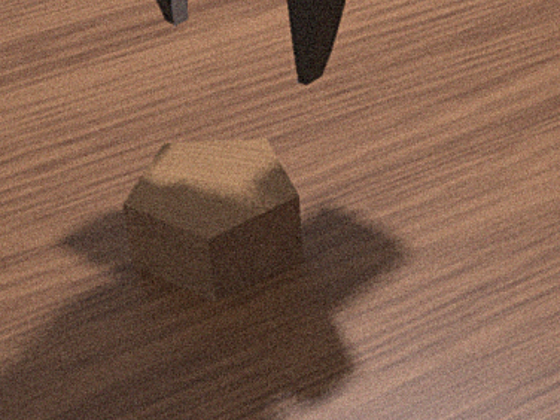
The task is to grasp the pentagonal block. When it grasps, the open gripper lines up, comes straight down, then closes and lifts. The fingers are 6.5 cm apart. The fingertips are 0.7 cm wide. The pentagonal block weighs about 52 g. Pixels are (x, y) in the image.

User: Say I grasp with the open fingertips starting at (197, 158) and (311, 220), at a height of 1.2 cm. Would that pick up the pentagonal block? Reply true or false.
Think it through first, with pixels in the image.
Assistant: Way in: clear.
The fingers overlap it by 1.8 cm from their tips.
They meet a corner or a slope.
That's too steep for friction to hold.
Answer: false
